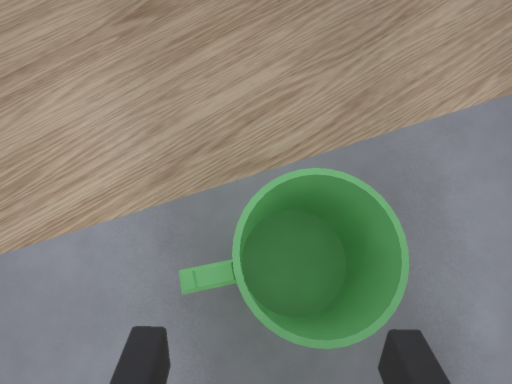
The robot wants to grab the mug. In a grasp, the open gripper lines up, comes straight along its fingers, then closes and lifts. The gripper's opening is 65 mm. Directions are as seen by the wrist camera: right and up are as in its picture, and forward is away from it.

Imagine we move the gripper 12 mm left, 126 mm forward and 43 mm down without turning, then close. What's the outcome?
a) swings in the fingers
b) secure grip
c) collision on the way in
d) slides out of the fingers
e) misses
c

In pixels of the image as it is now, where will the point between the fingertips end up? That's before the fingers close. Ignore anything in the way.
(247, 324)
